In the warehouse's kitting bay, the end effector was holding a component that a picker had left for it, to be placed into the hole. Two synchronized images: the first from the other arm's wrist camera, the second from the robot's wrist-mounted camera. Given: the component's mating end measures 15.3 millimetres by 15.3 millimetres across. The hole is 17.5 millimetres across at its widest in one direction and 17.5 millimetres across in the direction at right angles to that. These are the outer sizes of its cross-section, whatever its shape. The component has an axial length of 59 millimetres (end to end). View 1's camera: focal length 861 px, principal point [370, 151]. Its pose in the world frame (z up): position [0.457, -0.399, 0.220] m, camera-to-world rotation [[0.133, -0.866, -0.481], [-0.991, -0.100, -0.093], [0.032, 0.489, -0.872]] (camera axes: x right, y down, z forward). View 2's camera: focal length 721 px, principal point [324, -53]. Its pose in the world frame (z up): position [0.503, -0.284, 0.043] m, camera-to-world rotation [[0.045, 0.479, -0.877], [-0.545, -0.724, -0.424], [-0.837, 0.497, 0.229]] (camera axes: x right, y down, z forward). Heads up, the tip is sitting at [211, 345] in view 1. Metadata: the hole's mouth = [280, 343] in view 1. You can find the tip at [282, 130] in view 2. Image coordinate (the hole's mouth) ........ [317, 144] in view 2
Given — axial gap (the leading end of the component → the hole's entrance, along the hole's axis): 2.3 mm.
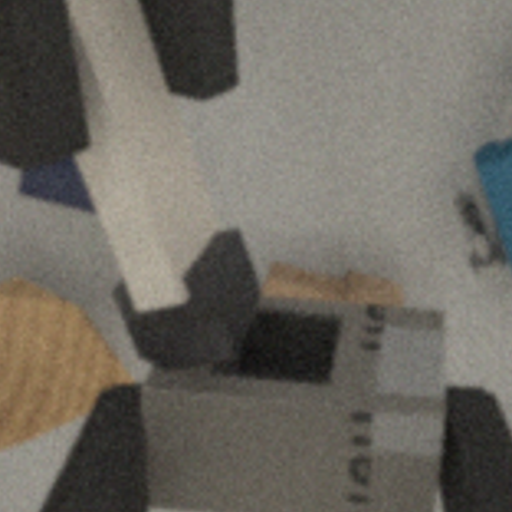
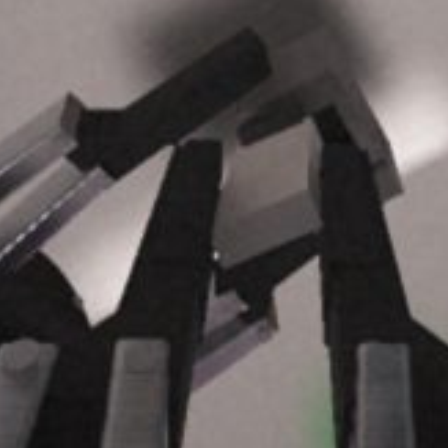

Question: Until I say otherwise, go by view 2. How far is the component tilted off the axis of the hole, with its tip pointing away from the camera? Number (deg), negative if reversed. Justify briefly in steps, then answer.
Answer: If it were straight, the component would be seen about 36° from end-on
It's seen about 17° from end-on
Its rear end leans 36 - 17 = 19° toward the camera, so its tip points away from the camera
So: 19
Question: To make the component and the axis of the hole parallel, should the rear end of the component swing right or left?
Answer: right
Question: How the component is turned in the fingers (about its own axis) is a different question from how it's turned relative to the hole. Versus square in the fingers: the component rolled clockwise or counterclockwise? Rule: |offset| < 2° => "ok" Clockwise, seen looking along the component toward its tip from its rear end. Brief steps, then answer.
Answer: Across its tip, its midline runs from [262, 139] to [302, 121]
Square in the fingers, that would run from [260, 129] to [304, 131]
So it's rolled about 26° counterclockwise
So: counterclockwise
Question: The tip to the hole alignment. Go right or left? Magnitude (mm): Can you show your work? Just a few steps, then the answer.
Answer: Tip at [282, 130], hole at [317, 144]
Gap along the axis ≈ 2.3 mm
Pushed straight in, it lands at [282, 125]
Its miss has a component of 33.2 px left
Scale that way ≈ 3.83 px/mm
Offset = 33.2 / 3.83 = 8.7 mm
So: right, 8.7 mm
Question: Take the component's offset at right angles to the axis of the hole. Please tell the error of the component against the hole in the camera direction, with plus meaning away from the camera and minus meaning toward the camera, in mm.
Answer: -7.1 mm
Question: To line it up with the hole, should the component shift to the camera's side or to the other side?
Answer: the other side
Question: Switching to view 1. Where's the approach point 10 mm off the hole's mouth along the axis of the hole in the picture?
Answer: [280, 290]
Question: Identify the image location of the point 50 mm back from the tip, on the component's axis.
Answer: [93, 36]
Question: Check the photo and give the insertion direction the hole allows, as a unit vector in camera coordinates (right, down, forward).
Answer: [-0.04, 0.92, 0.40]
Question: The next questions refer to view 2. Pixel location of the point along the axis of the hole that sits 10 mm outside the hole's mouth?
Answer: [320, 169]
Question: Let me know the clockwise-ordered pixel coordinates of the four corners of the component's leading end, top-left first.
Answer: [253, 119], [293, 102], [311, 141], [271, 159]
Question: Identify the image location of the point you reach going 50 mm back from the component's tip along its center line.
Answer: [268, 208]
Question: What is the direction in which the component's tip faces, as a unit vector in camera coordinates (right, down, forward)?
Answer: [-0.01, -0.04, 1.00]
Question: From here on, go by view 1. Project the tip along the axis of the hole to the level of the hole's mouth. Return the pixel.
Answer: [211, 357]
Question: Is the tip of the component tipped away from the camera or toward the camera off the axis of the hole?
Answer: toward
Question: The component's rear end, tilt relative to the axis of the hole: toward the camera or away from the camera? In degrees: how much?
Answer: away, 9°
